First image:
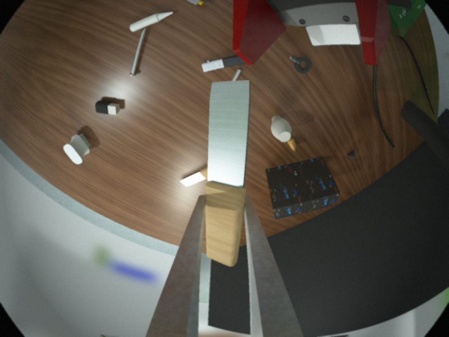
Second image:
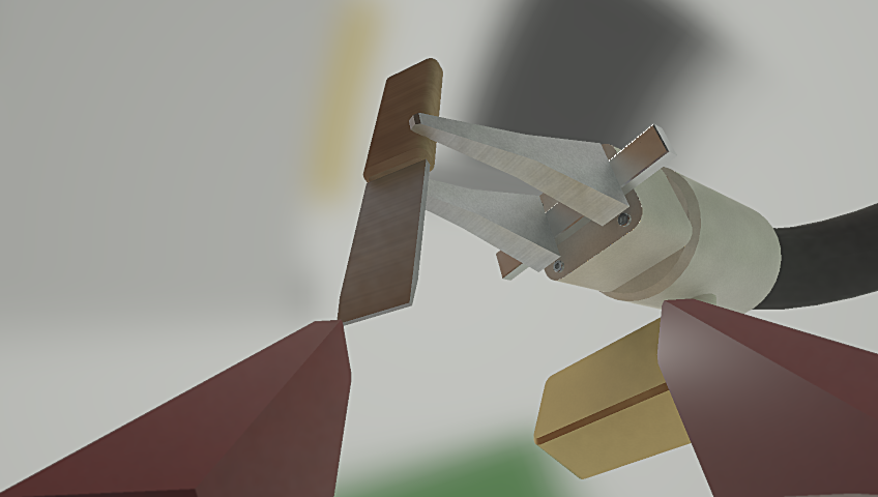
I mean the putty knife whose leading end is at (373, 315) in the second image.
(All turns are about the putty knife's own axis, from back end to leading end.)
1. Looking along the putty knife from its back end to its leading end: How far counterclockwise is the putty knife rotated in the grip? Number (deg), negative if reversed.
+27
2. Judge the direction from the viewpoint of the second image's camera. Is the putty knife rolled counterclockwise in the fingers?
No
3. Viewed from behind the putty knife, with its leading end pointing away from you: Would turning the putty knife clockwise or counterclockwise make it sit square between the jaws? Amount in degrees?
27° clockwise
